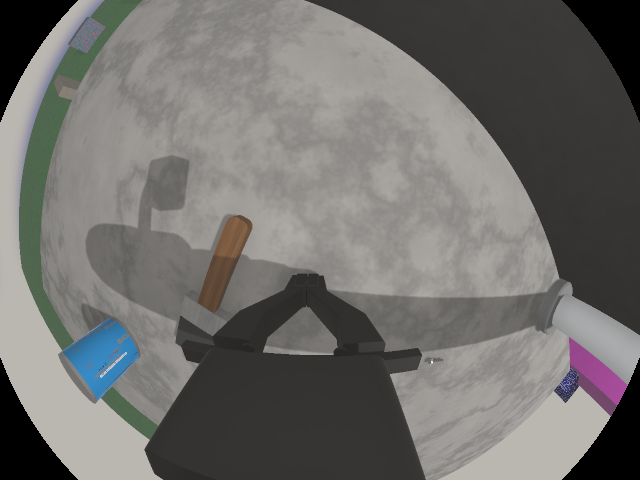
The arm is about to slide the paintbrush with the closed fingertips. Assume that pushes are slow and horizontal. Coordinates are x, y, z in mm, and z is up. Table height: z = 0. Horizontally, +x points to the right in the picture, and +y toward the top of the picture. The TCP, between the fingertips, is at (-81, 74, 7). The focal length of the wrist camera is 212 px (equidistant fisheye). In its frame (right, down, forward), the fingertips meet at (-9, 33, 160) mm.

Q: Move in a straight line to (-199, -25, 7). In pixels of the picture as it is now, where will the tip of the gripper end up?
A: (202, 360)

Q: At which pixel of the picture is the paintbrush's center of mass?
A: (207, 309)

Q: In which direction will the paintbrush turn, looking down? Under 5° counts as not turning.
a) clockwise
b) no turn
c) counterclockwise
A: a

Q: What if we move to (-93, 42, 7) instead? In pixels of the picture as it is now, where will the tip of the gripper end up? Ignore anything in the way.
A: (293, 318)
